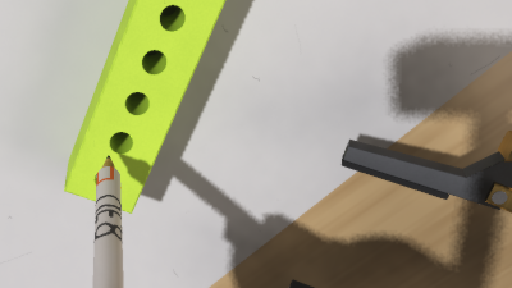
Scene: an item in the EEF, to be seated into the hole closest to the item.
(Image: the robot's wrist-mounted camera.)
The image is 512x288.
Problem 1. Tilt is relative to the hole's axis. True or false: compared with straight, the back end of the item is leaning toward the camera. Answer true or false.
false

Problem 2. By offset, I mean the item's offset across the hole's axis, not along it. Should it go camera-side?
Yes.

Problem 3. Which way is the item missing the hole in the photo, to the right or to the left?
It's missing it to the left.
